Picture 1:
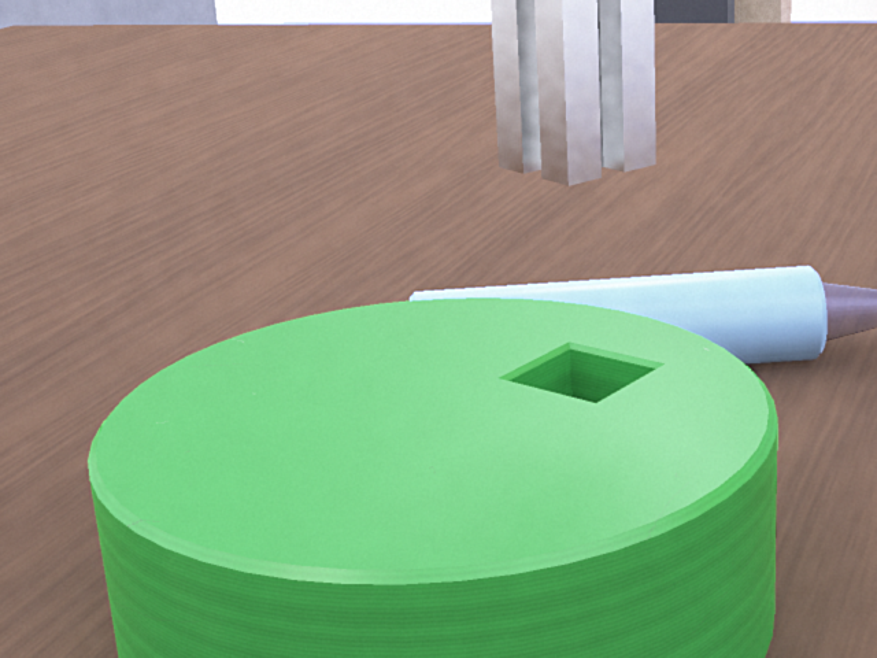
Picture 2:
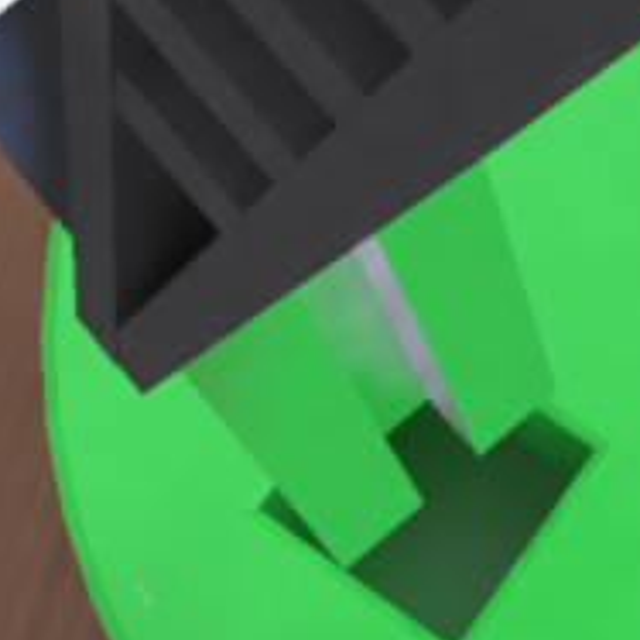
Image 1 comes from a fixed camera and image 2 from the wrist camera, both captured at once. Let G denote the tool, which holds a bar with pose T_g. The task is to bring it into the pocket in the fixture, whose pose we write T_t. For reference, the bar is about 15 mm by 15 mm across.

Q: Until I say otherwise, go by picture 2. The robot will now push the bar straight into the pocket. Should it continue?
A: No. Twist the bar 15° counterclockwise, as seen from its back end. Then slide it straight in.
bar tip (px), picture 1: (576, 165)
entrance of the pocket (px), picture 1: (581, 370)
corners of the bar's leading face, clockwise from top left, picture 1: (498, 167), (583, 147), (655, 164), (568, 185)
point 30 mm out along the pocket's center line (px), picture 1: (574, 164)
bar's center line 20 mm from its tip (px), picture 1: (571, 15)
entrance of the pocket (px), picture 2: (424, 476)
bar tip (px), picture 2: (363, 375)
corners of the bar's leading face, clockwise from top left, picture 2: (173, 362), (380, 188), (557, 389), (344, 569)
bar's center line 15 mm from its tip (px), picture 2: (325, 311)
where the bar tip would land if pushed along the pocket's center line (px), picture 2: (421, 477)
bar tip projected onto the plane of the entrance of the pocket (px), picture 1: (583, 370)
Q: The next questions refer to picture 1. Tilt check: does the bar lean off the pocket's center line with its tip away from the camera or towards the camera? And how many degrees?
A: 0°
